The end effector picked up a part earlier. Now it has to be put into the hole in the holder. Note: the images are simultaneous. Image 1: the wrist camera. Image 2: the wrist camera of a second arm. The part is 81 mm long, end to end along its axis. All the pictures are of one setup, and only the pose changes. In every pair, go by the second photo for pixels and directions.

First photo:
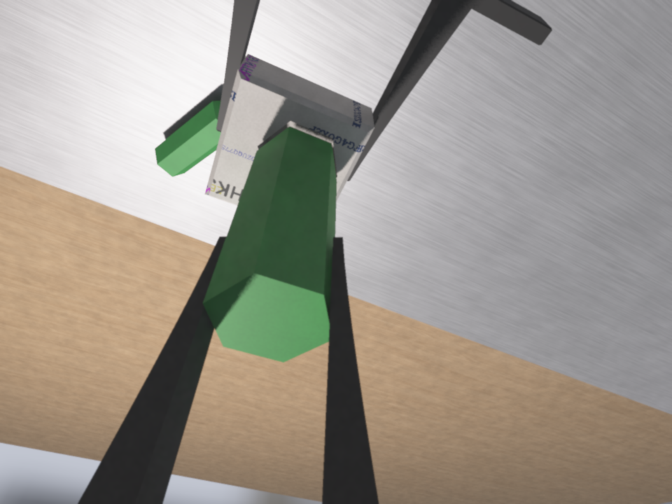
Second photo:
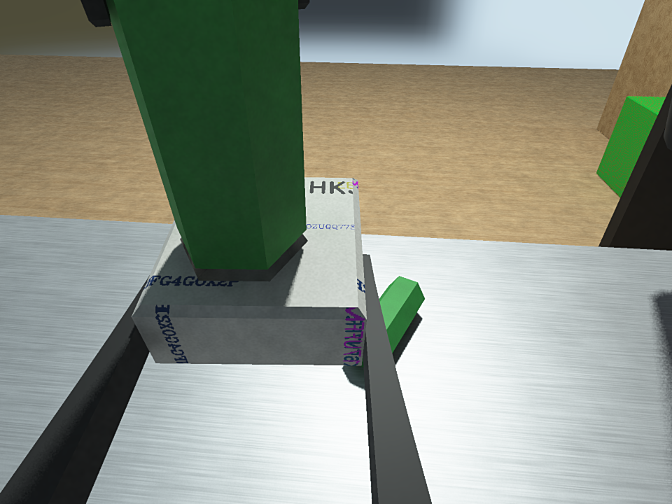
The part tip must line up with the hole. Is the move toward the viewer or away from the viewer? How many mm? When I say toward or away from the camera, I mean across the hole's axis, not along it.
toward, 0.1 mm

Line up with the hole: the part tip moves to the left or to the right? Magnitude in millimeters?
right, 0.1 mm

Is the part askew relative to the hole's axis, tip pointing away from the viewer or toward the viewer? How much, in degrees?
0.0 deg
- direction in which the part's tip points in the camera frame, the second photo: [-0.02, 0.72, 0.69]

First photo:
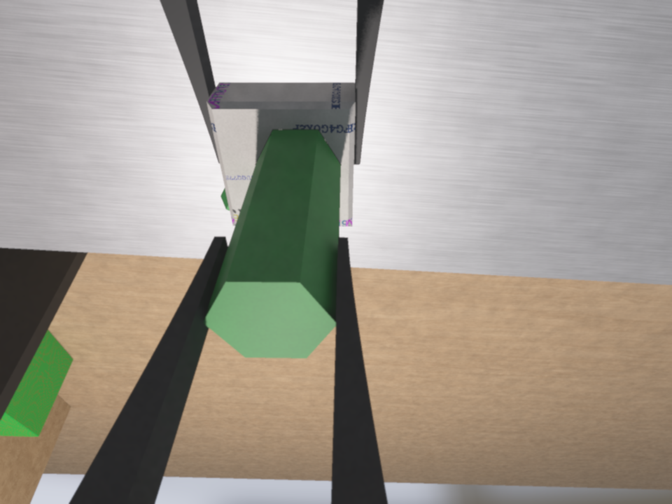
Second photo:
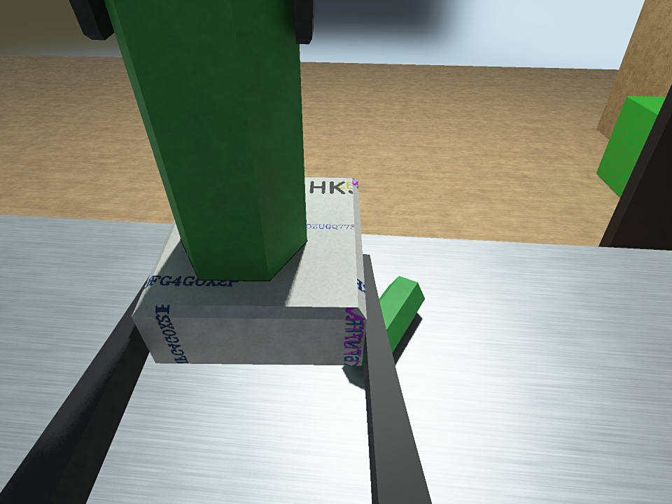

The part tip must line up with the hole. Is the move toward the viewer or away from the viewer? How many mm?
0.0 mm

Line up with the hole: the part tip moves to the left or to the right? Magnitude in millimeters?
0.0 mm

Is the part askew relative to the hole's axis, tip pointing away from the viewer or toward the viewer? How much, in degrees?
0.0 deg
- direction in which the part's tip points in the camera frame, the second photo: [-0.02, 0.72, 0.69]

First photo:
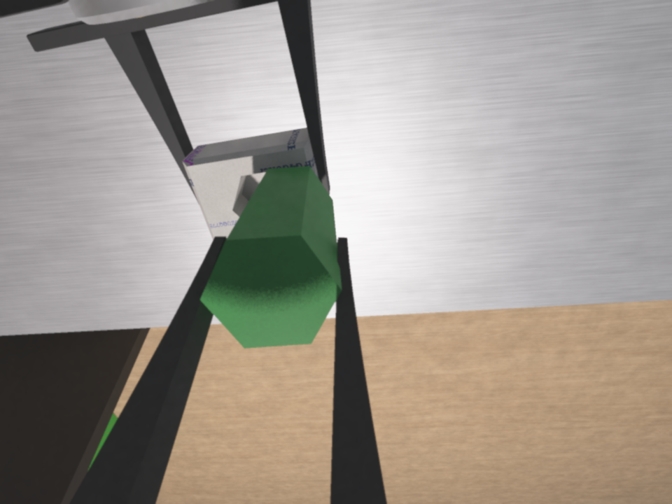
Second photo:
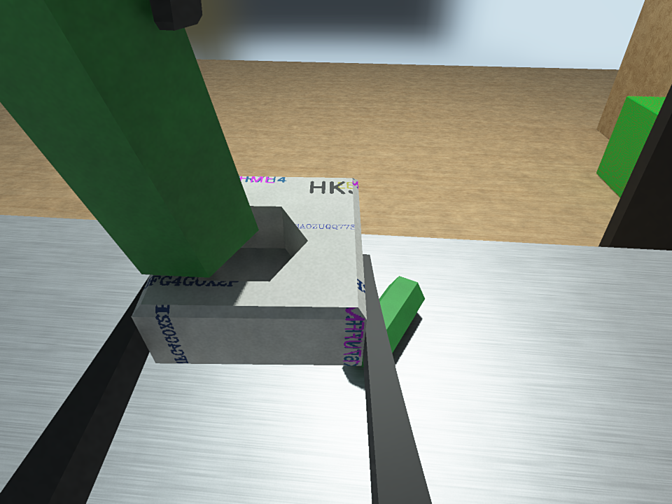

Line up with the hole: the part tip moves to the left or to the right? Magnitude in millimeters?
right, 11.6 mm

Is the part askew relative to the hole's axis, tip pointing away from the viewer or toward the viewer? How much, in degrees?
away, 6.5 deg
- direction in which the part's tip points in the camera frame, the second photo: [0.09, 0.60, 0.79]

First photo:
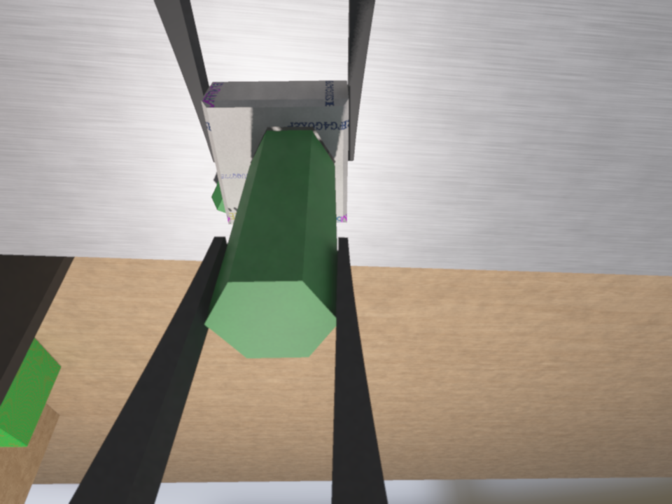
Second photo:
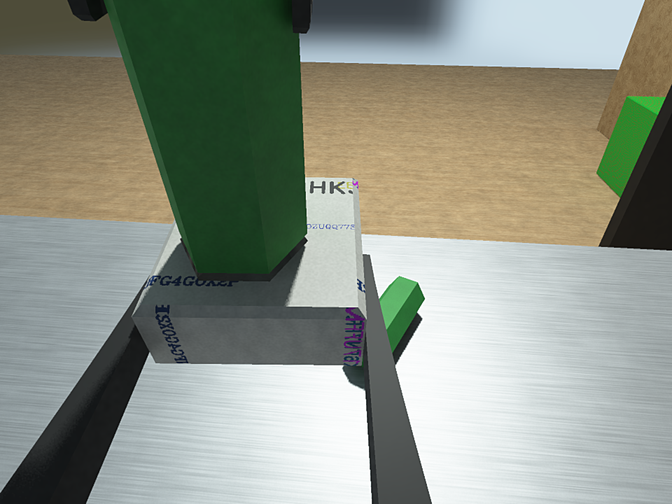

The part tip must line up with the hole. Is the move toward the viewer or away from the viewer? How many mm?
0.0 mm

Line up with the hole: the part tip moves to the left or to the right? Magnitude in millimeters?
left, 0.1 mm

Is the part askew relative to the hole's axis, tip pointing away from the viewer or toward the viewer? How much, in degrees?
away, 0.2 deg
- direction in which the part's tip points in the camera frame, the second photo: [-0.02, 0.72, 0.70]

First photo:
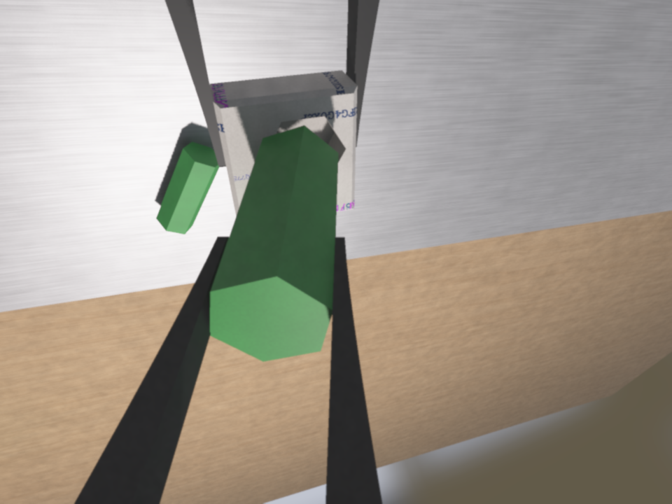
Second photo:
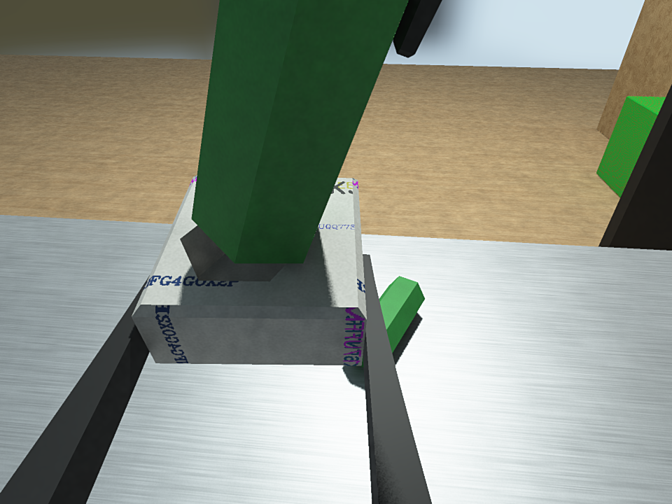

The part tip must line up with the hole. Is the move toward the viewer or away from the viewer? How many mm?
0.0 mm

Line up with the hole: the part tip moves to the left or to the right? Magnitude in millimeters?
left, 4.7 mm
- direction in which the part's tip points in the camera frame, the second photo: [-0.32, 0.69, 0.65]

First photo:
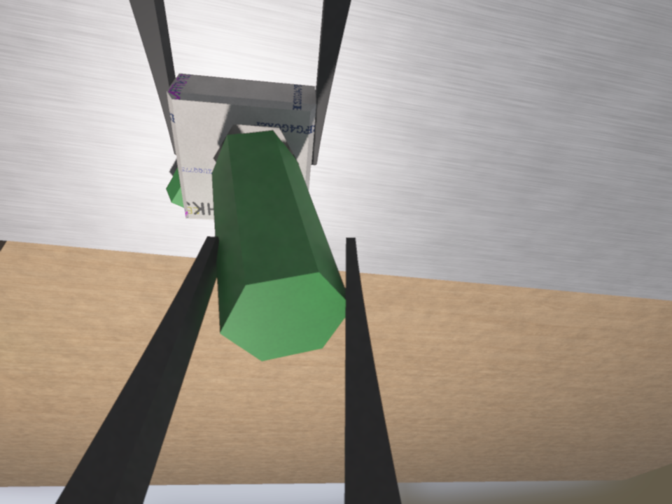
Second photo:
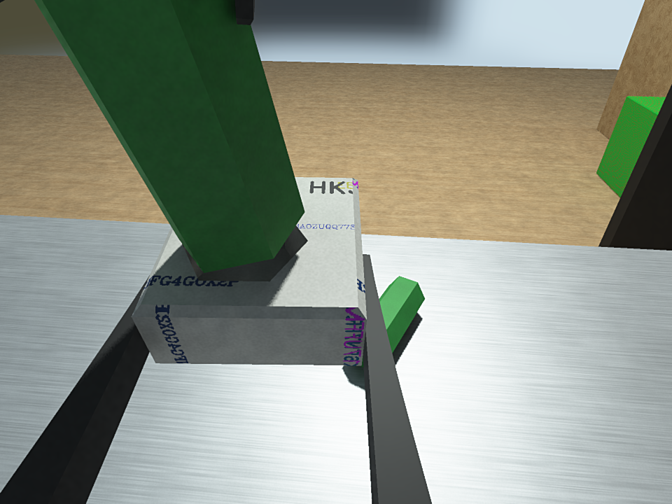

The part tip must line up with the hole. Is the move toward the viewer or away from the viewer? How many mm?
away, 0.1 mm

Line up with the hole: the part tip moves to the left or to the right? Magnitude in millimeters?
0.0 mm
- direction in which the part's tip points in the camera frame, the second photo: [0.17, 0.69, 0.70]
